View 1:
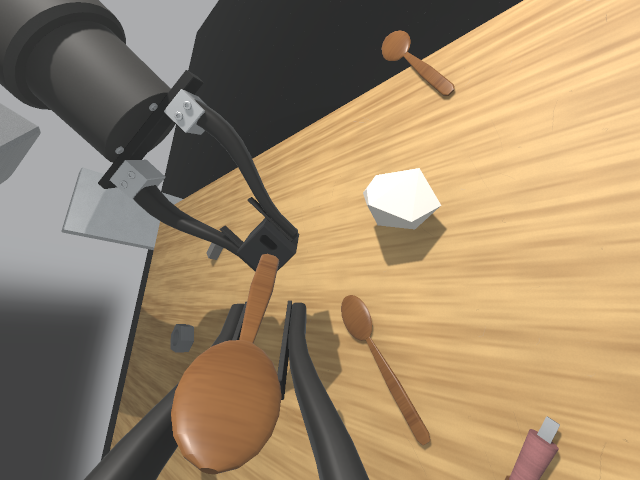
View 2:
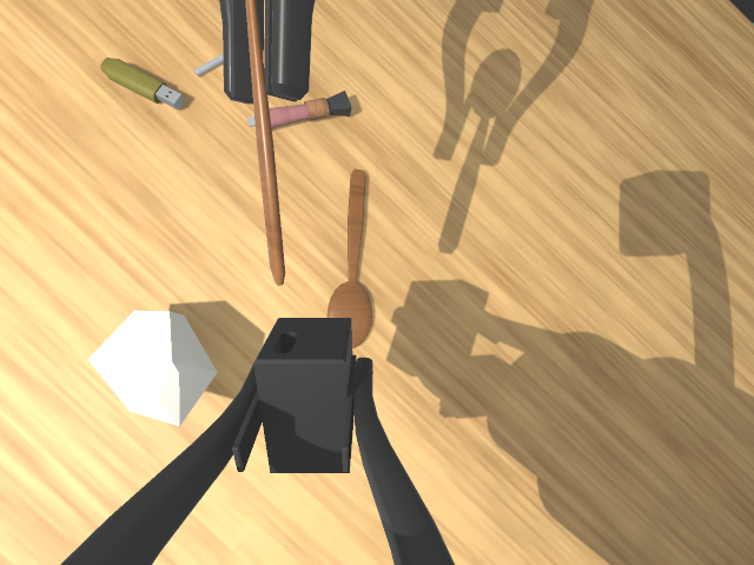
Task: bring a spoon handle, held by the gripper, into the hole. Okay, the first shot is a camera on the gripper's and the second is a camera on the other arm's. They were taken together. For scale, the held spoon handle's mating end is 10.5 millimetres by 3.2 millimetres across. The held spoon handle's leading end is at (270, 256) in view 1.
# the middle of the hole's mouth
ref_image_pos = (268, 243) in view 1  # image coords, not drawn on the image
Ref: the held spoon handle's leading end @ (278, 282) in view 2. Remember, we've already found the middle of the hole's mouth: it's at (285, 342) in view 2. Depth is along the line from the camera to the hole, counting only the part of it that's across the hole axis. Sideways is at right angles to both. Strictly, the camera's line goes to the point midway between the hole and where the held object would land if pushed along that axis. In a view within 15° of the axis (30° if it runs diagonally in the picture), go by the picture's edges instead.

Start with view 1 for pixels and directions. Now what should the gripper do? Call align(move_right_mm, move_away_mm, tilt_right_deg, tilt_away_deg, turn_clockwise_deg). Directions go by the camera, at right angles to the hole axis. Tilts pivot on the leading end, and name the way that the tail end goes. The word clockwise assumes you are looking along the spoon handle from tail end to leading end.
align(-4.4, -0.2, -2, -1, 25)
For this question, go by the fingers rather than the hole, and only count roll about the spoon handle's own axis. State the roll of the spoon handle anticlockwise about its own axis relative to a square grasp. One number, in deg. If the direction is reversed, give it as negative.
-21
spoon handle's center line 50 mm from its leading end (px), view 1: (257, 301)
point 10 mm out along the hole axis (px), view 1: (266, 248)
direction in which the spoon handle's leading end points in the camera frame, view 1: [-0.04, -0.33, 0.94]
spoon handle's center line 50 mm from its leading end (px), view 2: (260, 97)
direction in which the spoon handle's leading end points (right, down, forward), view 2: [0.00, 0.94, 0.34]
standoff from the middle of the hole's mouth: 18.3 mm
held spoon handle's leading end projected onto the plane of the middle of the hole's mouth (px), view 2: (284, 335)
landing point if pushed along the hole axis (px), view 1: (274, 246)
